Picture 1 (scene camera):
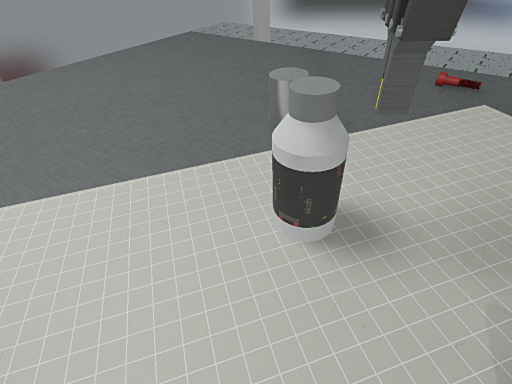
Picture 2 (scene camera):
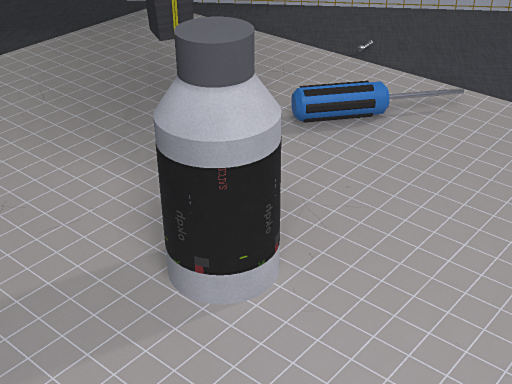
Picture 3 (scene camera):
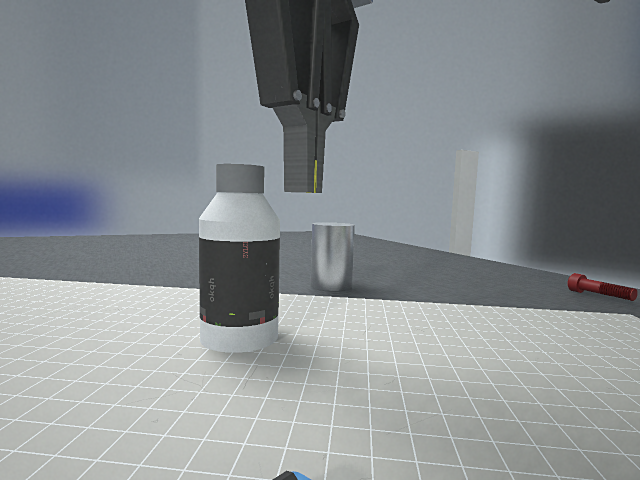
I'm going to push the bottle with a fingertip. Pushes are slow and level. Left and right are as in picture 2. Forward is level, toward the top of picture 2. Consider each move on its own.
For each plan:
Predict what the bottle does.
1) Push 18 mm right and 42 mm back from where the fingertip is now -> It starts to tip over.
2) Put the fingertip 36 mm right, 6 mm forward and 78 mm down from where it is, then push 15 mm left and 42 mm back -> It slides along, and stays upright.
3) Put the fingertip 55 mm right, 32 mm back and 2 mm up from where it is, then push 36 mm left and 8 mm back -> It starts to tip over.
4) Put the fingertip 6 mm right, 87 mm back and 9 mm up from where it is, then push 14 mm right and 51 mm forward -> It starts to tip over.
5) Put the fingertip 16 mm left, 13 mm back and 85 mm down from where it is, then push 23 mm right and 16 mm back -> It slides along, and stays upright.
